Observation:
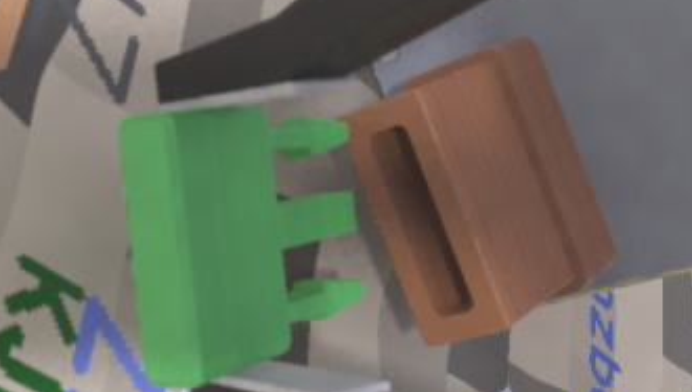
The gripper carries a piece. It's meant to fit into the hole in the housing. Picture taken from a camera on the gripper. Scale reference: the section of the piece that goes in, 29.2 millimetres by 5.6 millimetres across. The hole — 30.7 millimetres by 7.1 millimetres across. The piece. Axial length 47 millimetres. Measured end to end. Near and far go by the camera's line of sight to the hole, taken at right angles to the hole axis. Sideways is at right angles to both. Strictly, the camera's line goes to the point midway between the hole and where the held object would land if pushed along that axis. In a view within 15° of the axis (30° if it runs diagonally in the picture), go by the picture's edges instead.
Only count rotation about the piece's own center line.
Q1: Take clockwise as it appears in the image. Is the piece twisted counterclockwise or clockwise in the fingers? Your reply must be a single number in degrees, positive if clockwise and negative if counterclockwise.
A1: 0
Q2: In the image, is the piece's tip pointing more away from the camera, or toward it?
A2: Away
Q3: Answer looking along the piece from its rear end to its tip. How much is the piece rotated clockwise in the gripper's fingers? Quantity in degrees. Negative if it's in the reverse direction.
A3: 0
